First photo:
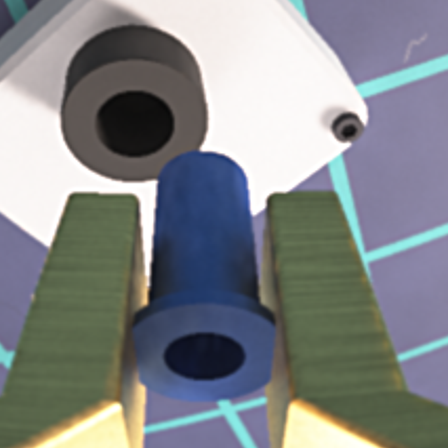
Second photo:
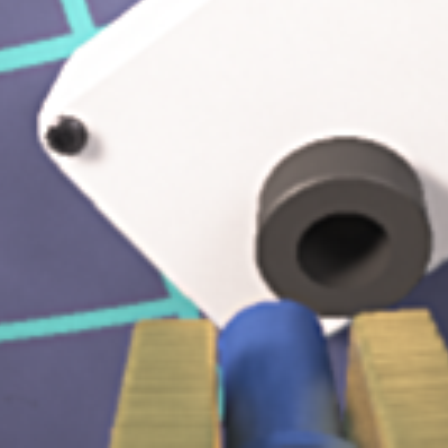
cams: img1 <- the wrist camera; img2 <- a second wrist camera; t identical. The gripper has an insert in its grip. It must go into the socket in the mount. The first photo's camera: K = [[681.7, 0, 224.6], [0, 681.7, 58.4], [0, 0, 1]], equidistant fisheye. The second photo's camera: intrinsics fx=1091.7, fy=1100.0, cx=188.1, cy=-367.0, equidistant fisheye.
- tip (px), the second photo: [272, 340]
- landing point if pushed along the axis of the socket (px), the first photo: [190, 113]
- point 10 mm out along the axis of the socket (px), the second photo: [346, 290]
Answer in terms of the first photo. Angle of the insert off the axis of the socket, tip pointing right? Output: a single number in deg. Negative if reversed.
5
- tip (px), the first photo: [202, 187]
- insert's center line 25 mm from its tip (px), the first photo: [204, 325]
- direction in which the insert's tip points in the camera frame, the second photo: [0.00, 0.00, 1.00]
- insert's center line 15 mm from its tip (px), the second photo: [281, 416]
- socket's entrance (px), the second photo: [343, 251]
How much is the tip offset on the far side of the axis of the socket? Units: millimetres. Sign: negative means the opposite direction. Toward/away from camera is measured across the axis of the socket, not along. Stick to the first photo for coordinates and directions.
-1.2
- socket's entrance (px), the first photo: [134, 125]
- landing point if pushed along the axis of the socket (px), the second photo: [276, 259]
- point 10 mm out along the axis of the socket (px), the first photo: [135, 160]
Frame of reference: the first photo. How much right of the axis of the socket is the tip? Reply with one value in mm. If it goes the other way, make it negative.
9.3
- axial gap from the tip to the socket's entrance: 19.5 mm
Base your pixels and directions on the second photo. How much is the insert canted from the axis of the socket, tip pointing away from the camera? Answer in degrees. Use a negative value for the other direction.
0
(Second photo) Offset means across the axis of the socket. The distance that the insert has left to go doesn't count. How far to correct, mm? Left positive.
-9.3 mm
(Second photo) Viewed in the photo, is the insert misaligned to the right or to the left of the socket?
Left
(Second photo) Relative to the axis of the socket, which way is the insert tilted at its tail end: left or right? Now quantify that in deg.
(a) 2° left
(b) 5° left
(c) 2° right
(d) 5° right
d
